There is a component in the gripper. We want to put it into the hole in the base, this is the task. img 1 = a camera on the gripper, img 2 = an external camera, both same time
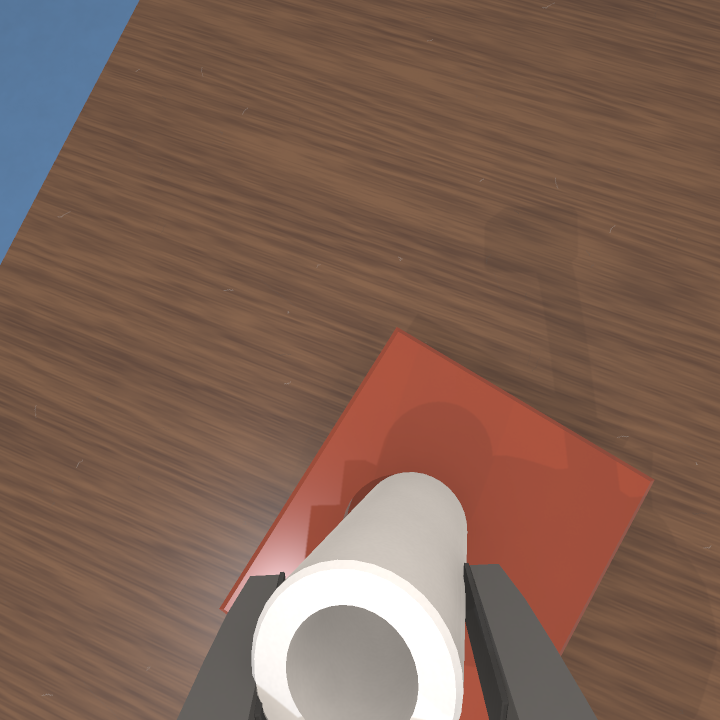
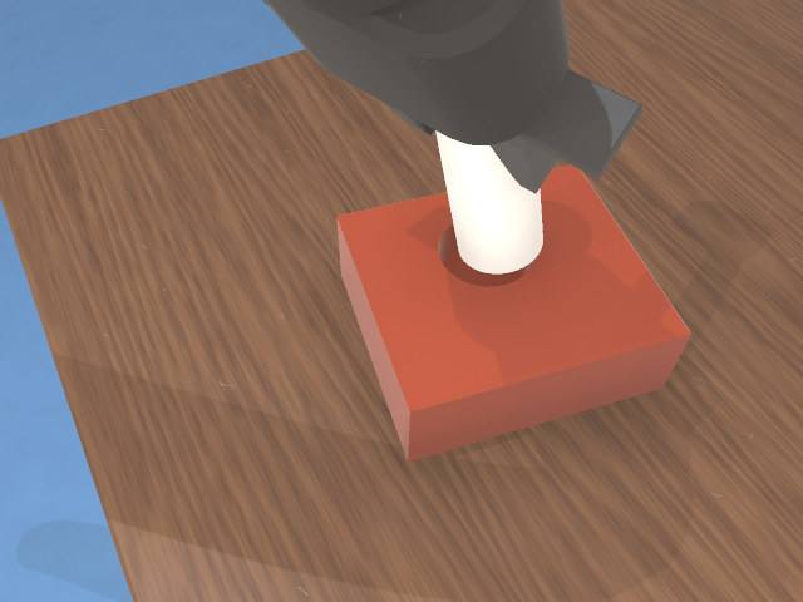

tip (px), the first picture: [412, 526]
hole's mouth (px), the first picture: [399, 534]
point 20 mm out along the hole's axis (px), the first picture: [401, 547]
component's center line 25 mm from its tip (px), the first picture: [402, 550]
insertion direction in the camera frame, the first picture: [0.06, 0.17, 0.98]
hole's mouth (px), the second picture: [485, 249]
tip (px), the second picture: [500, 241]
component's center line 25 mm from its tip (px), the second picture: [494, 200]
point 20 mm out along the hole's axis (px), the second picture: [490, 218]
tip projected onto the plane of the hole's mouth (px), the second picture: [498, 249]
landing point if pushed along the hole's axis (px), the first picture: [411, 523]
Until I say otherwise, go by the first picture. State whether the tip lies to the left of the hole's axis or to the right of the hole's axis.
right
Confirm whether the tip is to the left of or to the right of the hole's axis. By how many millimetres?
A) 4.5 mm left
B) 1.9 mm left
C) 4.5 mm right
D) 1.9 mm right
C
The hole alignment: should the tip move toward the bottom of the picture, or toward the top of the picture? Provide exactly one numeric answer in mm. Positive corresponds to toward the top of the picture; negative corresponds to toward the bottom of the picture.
-3.9
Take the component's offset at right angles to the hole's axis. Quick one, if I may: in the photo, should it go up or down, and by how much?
Down, 3.9 mm
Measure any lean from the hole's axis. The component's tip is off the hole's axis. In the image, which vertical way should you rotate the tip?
Down
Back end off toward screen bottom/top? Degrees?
Toward screen bottom, 6°
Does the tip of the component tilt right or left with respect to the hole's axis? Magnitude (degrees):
10 degrees right
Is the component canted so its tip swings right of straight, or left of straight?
Right
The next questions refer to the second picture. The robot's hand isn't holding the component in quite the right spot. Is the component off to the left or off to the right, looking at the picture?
It's off to the right.
